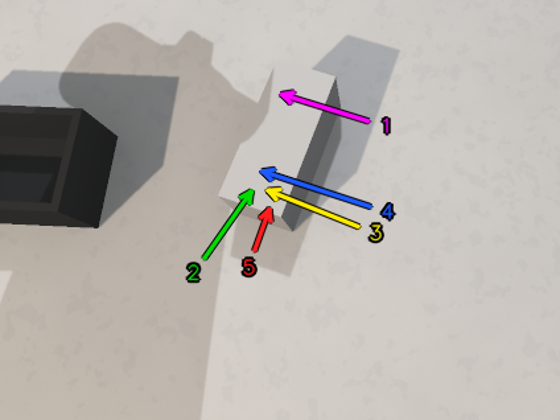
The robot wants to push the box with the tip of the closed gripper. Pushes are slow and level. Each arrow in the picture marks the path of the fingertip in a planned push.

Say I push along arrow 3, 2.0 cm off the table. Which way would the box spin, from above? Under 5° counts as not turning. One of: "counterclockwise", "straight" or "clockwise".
clockwise

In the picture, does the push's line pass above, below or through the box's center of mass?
Below it

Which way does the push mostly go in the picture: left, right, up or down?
left
